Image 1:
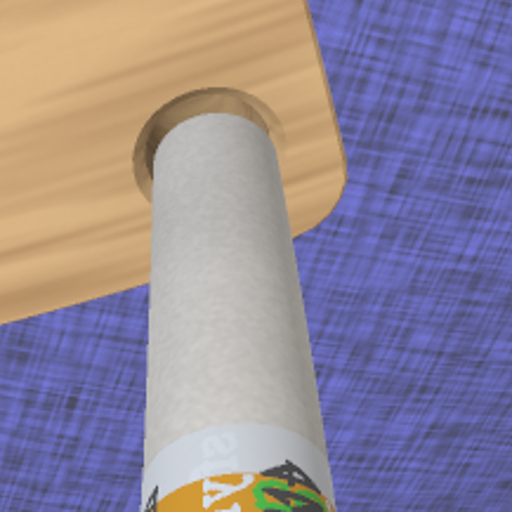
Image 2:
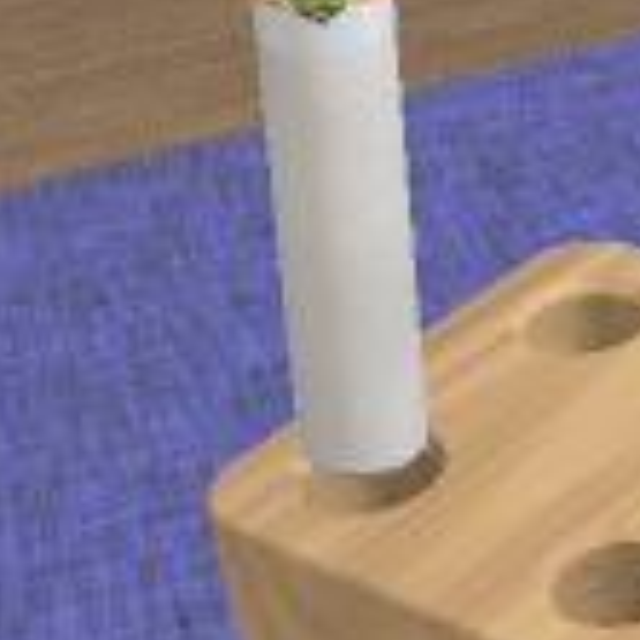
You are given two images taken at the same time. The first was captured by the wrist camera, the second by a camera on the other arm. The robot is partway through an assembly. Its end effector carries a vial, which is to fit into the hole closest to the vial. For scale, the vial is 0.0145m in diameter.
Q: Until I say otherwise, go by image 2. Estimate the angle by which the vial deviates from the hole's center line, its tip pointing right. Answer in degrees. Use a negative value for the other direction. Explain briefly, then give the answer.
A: Tip at (364, 450)
30 mm back along its center line: (341, 205)
If it were straight, that would be at (314, 217)
The difference has a component of 28.8 px right
At about 9.33 px/mm, that's 28.8 / 9.33 = 3.1 mm
Its rear end leans asin(3.1 / 30) = 6° that way, so its tip points left
Answer: -6

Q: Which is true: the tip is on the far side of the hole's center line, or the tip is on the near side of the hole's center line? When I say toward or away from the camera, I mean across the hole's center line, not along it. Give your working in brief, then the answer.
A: Image 2: tip at (364, 450), hole at (366, 468)
Image 1: tip at (215, 163), hole at (210, 157)
Let g be the gap along the axis, d the offset away from image 2's camera, and s the offset to the right in image 2
s ≈ 0.3 mm
In image 2 it looks 2.0 mm out along the axis: 0.84 g + 0.54 d = 2.0
In image 1 it looks 0.3 mm across the axis (right is positive): -0.63 d - 0.78 s = 0.3
Solving: g = 2.9 mm, d = -0.8 mm
Answer: near side

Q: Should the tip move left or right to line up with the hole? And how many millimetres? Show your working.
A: Tip at (364, 450), hole at (366, 468)
Gap along the axis ≈ 3.0 mm
Pushed straight in, it lands at (369, 471)
Its miss has a component of 2.3 px right
Scale that way ≈ 8.81 px/mm
Offset = 2.3 / 8.81 = 0.3 mm
Answer: left, 0.3 mm

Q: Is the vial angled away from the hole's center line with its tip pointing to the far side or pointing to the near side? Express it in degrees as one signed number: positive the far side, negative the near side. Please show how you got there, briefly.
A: If it were straight, the vial would be seen about 58° from end-on
It's seen about 62° from end-on
Its rear end leans 62 - 58 = 4° to the far side, so its tip points to the near side
Answer: -4

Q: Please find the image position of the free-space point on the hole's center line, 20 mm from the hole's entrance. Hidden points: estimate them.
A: (333, 317)

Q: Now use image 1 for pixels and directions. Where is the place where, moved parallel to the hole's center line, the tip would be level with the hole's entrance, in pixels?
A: (211, 151)

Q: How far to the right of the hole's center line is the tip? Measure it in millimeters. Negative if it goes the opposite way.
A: 0.3

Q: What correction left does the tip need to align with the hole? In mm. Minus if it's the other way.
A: 0.3
